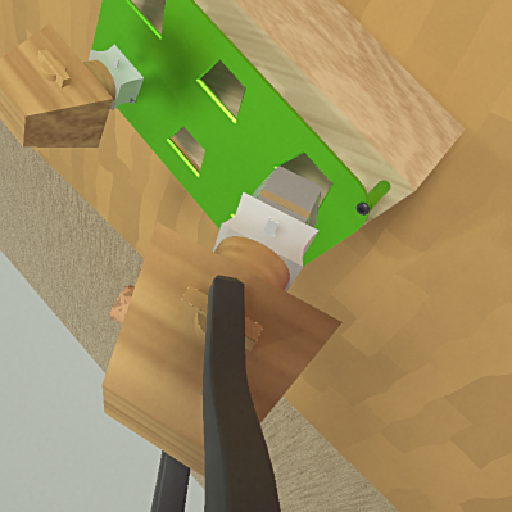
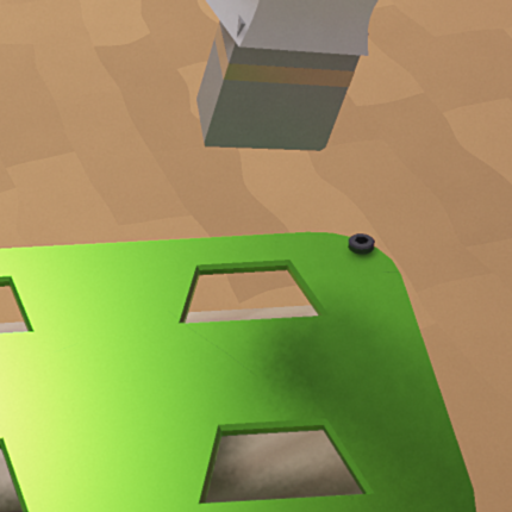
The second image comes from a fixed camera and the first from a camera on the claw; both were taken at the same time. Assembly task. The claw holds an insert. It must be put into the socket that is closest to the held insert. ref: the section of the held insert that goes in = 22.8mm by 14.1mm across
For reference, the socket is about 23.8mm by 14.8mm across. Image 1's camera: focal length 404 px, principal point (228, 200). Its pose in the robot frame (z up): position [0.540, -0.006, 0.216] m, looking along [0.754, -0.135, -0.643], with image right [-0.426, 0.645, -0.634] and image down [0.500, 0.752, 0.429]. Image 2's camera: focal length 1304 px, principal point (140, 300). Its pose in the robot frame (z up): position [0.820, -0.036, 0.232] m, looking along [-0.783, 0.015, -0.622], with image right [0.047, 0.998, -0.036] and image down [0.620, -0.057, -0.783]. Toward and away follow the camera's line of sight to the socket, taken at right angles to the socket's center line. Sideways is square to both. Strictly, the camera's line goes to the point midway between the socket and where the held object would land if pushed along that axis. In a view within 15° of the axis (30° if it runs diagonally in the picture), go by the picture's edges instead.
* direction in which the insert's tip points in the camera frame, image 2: [-0.24, 0.77, 0.59]
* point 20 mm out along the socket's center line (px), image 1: (277, 201)
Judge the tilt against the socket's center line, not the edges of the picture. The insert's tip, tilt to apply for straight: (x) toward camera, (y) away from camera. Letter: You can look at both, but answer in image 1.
x
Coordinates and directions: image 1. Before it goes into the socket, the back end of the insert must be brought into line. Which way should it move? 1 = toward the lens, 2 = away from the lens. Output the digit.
2
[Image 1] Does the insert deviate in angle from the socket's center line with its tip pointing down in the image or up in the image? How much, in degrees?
up, 16 deg
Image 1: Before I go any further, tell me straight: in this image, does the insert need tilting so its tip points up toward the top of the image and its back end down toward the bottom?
No
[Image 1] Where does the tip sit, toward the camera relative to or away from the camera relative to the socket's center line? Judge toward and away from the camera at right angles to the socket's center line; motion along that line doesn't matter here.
toward
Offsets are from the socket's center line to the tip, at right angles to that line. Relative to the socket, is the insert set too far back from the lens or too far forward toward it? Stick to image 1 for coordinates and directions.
Too far forward toward the lens, 13.3 mm.
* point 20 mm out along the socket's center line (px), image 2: (250, 194)
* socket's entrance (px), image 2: (248, 289)
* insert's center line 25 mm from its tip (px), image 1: (264, 242)
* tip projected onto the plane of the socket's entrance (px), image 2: (246, 244)
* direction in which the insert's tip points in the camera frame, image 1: [0.43, -0.61, 0.66]
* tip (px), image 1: (293, 190)
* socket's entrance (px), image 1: (306, 179)
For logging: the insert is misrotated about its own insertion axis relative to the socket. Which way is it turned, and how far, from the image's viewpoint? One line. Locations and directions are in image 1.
counterclockwise 15 degrees
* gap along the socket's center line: 24.7 mm
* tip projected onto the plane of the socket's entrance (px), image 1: (329, 162)
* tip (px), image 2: (249, 127)
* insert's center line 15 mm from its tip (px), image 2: (275, 49)
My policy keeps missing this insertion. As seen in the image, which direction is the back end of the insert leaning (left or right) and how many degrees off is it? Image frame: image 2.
Right, 16 degrees
